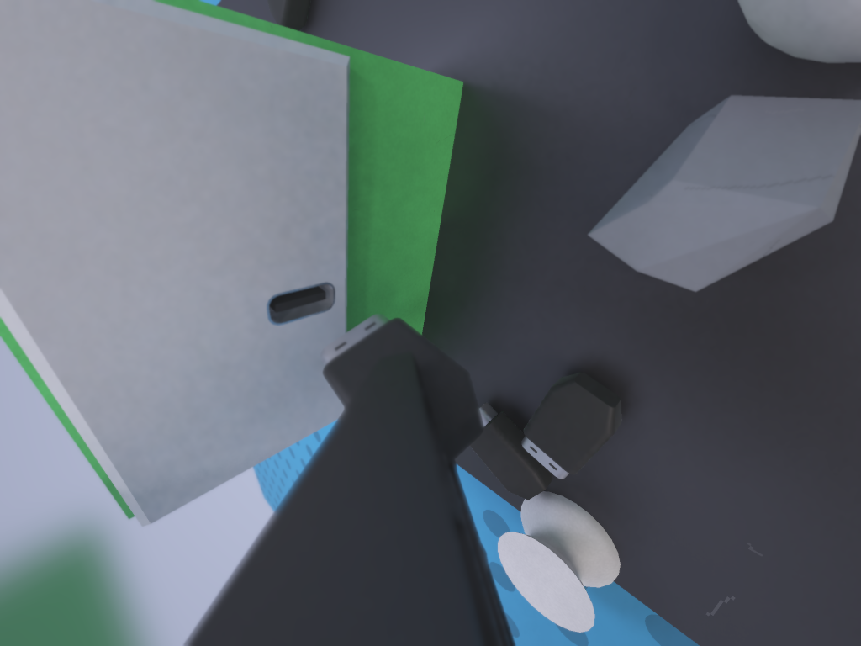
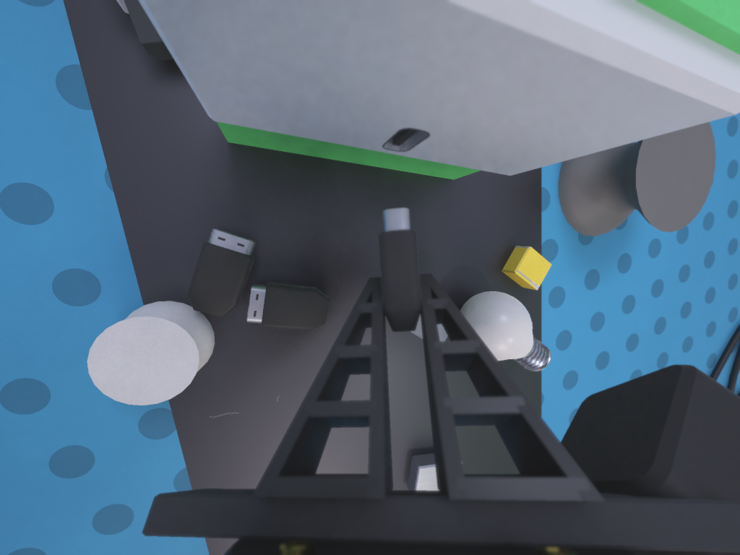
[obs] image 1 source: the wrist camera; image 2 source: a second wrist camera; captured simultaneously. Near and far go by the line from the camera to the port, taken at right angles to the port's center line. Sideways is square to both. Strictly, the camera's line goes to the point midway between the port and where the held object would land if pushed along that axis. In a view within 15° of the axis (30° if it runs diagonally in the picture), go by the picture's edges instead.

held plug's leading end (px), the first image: (356, 341)
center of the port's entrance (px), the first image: (303, 303)
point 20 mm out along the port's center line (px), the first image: (350, 344)
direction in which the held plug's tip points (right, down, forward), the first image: [-0.59, -0.43, 0.68]
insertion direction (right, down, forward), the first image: [-0.70, -0.47, 0.53]
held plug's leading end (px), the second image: (395, 214)
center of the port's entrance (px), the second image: (404, 141)
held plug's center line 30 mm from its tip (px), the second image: (402, 318)
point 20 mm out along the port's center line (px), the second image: (398, 215)
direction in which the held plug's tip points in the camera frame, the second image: [-0.07, -1.00, 0.01]
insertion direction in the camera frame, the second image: [0.07, -0.99, -0.12]
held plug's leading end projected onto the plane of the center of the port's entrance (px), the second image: (401, 143)
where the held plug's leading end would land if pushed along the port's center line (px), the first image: (310, 301)

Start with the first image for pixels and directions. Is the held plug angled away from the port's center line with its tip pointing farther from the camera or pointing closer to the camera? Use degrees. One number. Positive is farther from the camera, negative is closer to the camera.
+10

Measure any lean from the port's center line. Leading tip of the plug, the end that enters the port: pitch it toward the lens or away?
Toward the lens

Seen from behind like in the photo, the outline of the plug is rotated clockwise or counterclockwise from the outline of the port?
counterclockwise

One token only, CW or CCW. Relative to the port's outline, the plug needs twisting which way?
CW

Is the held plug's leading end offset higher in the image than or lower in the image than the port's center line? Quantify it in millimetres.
higher, 1 mm

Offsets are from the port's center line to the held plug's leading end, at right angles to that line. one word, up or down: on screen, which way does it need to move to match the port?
down

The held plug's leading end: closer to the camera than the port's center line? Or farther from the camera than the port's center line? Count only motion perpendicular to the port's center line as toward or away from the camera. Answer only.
farther

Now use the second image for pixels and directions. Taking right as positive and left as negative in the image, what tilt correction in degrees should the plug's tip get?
9°

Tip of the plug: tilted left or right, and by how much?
Left by 9°
